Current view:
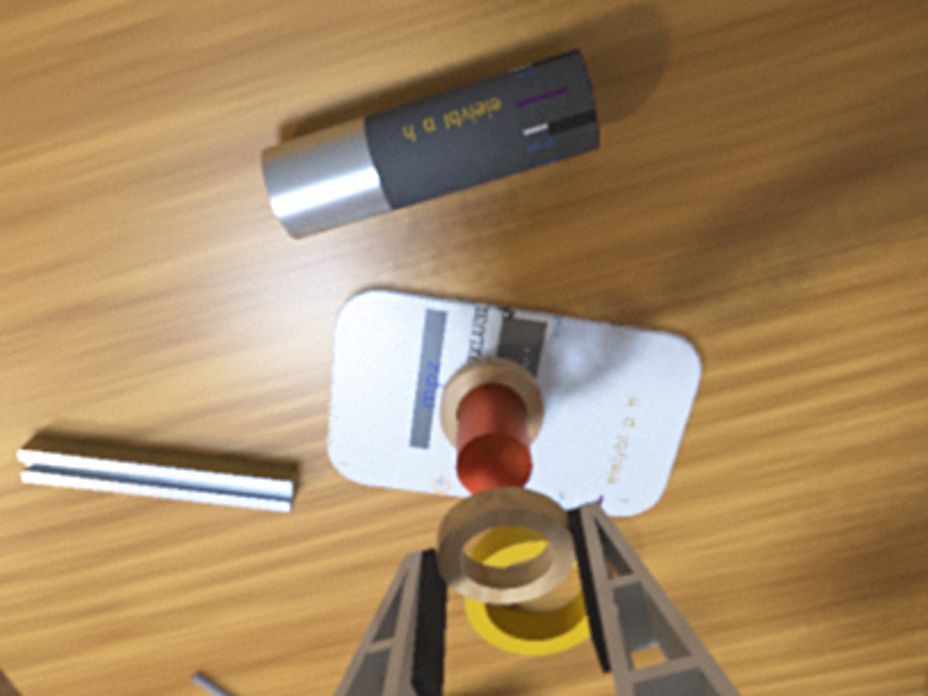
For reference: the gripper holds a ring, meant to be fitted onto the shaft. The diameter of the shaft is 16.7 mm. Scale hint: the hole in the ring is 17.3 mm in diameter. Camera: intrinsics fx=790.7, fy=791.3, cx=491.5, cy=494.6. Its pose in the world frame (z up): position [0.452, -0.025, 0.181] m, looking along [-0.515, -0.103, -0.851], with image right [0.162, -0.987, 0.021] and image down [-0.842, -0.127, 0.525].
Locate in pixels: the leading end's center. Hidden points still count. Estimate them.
(504, 535)
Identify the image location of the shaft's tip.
(494, 467)
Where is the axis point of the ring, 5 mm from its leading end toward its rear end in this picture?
(506, 555)
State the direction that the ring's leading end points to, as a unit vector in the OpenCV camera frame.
[-0.06, -0.68, 0.73]
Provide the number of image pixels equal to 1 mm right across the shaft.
4.7
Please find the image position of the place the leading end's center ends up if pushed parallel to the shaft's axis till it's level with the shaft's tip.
(500, 470)
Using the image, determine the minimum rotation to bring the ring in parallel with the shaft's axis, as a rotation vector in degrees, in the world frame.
[-4, 11, 0]
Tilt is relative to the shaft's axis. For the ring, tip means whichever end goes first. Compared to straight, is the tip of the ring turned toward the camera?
Yes
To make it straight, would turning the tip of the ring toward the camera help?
No
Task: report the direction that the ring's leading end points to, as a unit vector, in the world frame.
[0.19, 0.07, -0.98]
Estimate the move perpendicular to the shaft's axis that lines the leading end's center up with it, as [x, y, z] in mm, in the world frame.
[0.5, 1.5, 0.0]
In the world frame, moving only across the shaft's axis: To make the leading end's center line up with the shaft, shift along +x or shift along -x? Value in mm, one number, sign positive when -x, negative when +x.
-0.5
